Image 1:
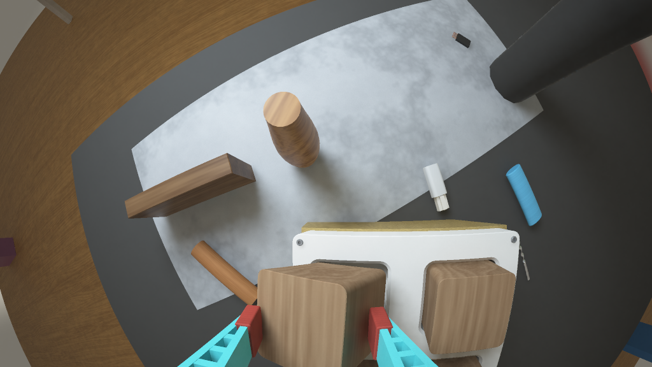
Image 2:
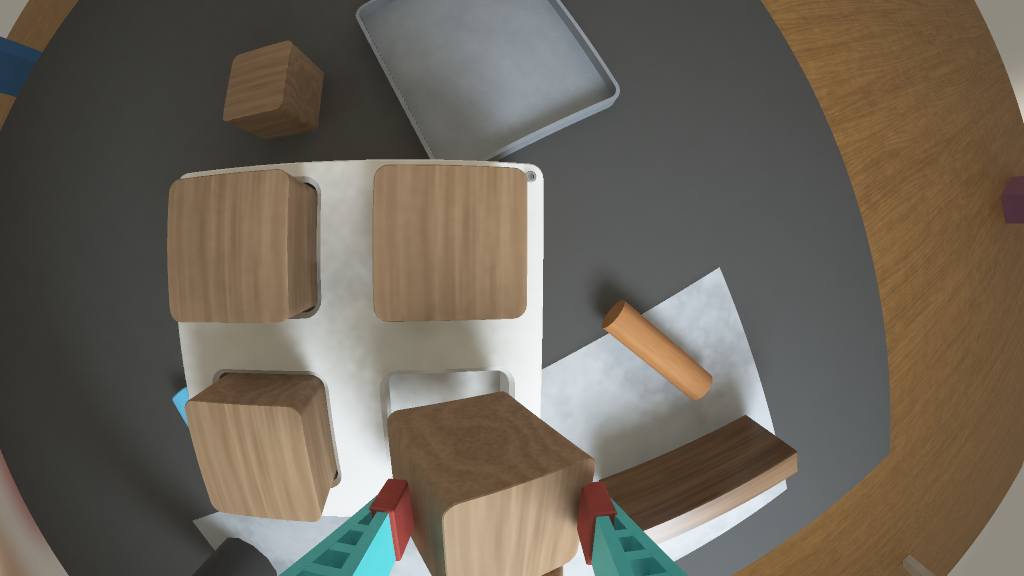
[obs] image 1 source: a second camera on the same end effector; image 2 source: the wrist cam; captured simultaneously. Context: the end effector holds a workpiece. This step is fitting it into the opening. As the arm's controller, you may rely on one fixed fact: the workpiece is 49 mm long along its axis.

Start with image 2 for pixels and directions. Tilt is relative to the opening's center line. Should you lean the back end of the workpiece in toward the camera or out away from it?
toward
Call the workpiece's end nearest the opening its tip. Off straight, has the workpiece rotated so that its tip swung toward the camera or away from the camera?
Toward the camera
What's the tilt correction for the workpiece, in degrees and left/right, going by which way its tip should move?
17° right
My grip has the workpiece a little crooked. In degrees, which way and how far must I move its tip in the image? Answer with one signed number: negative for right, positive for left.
-17°
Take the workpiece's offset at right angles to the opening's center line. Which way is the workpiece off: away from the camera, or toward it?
away
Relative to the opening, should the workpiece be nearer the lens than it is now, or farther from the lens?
Nearer
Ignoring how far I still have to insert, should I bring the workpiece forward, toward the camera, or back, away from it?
I should bring it forward.
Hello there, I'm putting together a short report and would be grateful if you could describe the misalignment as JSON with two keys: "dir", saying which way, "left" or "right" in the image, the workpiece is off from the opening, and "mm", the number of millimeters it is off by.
{"dir": "left", "mm": 0.8}
